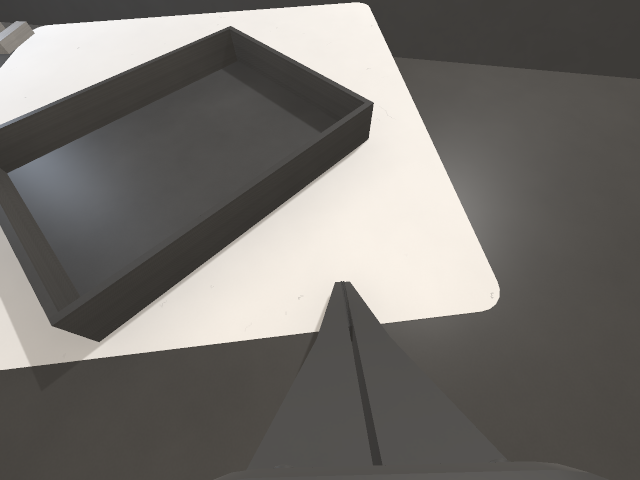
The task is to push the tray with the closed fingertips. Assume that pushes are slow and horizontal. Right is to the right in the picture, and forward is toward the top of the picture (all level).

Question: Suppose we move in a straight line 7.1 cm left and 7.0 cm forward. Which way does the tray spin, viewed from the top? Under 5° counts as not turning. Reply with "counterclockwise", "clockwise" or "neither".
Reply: neither
